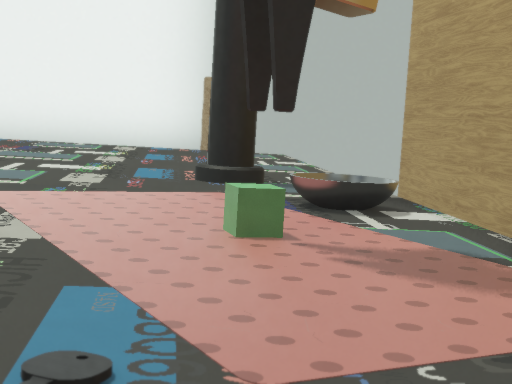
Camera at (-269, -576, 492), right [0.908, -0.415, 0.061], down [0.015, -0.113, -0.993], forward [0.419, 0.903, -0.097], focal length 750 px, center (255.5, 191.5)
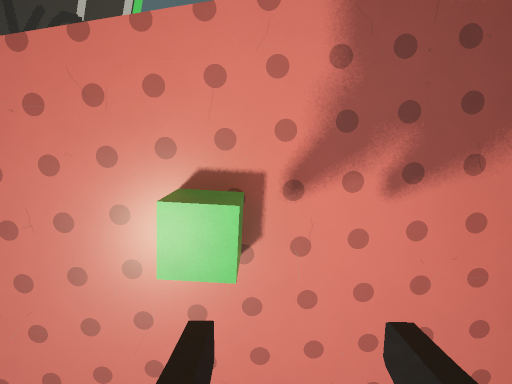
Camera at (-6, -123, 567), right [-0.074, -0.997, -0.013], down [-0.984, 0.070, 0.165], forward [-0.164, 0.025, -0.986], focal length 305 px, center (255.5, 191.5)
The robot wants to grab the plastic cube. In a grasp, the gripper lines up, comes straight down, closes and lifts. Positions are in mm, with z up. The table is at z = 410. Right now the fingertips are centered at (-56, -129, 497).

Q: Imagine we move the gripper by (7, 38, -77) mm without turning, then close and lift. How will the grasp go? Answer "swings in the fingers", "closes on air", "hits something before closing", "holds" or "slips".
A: holds

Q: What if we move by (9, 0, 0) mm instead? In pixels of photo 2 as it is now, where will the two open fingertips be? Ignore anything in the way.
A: (210, 306) and (384, 308)

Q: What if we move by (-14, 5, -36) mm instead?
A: (219, 311) and (333, 312)

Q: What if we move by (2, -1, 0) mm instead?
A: (218, 329) and (389, 330)
